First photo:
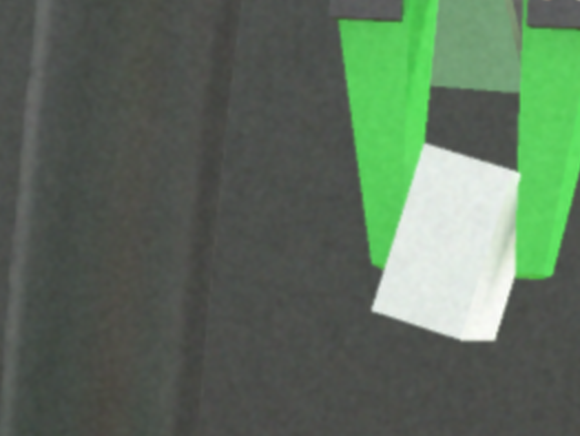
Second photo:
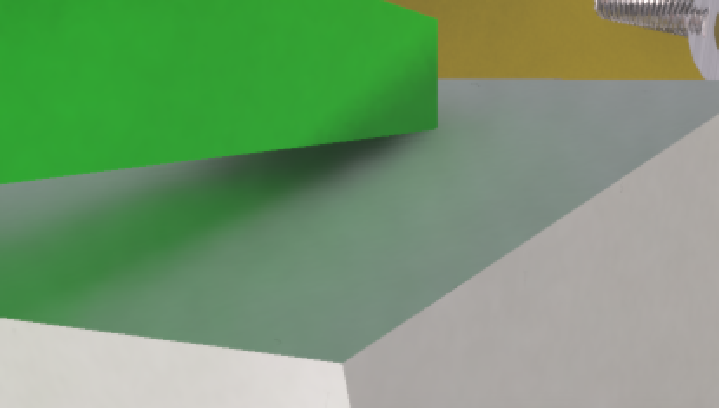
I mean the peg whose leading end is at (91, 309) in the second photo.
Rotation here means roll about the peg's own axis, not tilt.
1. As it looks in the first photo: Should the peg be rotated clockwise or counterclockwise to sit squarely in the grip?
Counterclockwise
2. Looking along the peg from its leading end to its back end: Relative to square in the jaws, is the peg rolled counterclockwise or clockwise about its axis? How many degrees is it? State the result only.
Clockwise, 14 degrees
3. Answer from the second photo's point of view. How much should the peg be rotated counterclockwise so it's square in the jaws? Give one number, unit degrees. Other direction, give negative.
-14
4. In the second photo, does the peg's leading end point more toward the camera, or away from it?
Away
